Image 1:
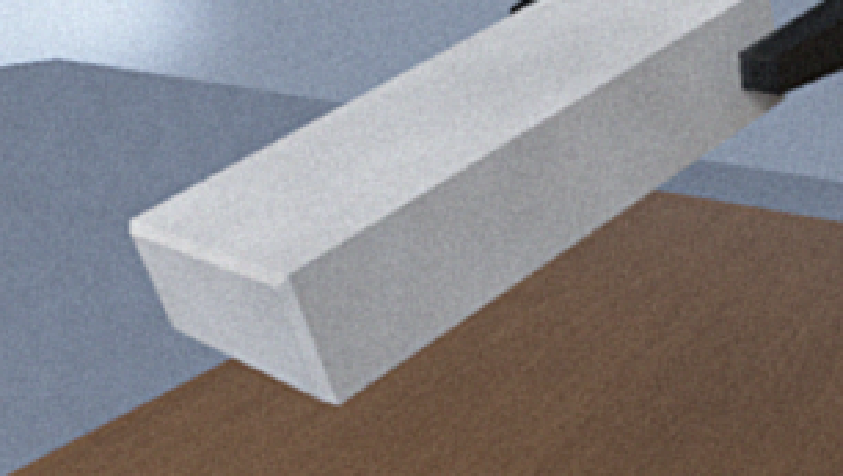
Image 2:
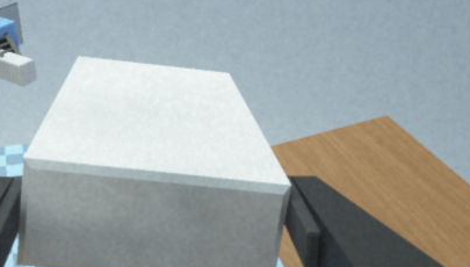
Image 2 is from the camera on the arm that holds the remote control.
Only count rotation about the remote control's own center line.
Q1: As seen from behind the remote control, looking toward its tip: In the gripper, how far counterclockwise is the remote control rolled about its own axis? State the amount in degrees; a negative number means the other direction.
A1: -6

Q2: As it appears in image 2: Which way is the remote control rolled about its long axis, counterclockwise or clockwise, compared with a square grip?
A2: clockwise

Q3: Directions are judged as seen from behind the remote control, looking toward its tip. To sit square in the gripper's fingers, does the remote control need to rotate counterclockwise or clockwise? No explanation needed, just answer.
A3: counterclockwise

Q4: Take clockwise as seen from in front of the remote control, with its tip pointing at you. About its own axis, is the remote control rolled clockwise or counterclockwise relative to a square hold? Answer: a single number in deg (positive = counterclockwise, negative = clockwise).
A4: +6
